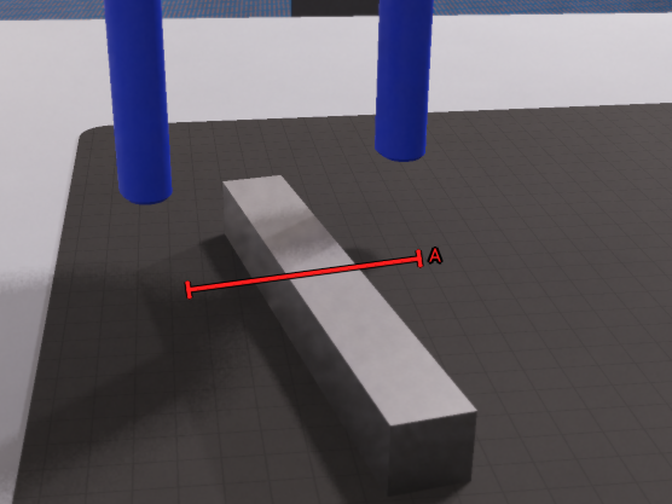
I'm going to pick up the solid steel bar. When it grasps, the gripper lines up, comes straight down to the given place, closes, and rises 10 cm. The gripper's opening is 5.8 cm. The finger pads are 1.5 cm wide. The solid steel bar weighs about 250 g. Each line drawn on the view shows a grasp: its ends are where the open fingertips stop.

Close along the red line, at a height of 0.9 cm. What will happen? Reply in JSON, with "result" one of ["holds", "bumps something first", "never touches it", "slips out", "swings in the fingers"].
{"result": "holds"}
